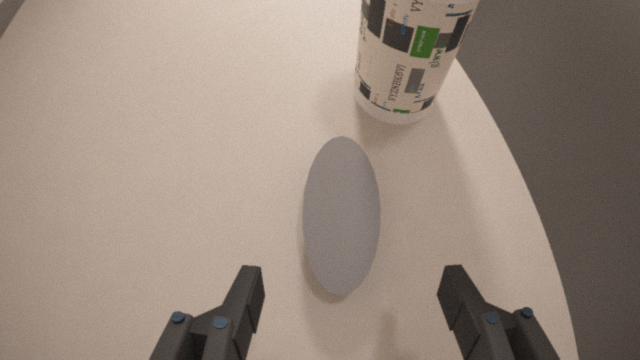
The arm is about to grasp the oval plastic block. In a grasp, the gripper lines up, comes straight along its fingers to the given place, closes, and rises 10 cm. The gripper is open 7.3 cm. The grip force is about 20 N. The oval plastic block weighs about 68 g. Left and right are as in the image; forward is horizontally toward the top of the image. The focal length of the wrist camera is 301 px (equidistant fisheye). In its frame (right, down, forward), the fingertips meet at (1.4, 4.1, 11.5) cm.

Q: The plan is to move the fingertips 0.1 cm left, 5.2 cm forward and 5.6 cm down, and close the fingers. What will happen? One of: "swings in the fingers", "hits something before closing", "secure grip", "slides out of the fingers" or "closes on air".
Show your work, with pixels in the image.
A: Open fingertips: (284, 202) and (400, 203)
Their height above the table: 1.3 cm
Way in: clear.
The fingers overlap it by 1.9 cm from their tips.
Width at the pads: 4.5 cm
Once gripped, the pads press on it head-on.
Weight: about 68 g
Center of mass: (341, 214)
The pads can hold that.
Answer: secure grip

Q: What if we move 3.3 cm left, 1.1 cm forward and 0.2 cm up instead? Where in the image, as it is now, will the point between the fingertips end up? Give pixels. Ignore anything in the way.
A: (272, 257)

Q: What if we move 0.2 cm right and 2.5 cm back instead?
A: (359, 345)

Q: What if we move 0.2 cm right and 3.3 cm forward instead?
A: (356, 204)
